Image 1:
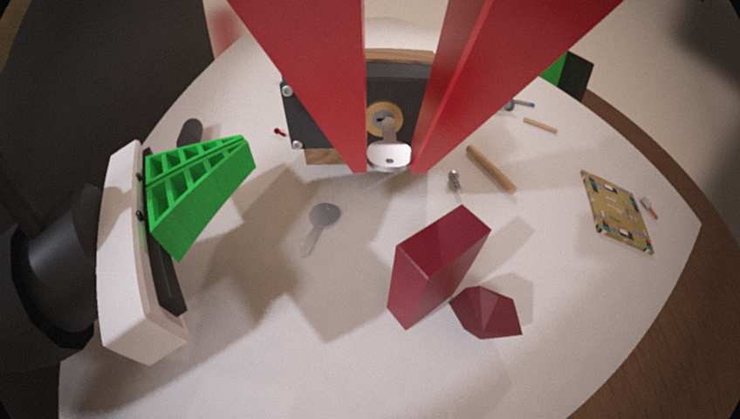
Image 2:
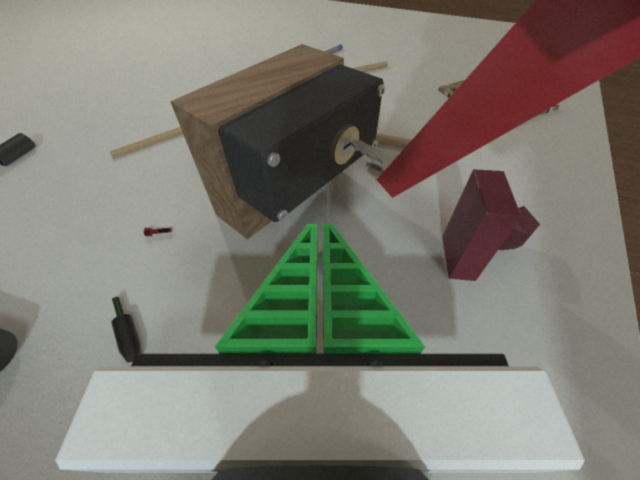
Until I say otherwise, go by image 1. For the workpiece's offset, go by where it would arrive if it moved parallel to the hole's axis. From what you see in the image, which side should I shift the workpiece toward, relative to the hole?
The left

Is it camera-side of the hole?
Yes.

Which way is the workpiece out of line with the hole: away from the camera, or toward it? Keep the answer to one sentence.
It is out of line toward the camera.

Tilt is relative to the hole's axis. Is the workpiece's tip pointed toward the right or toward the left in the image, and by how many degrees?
Toward the right, 2°

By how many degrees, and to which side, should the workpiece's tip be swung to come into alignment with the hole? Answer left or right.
2 degrees, left

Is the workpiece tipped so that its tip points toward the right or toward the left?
Its tip points toward the right.
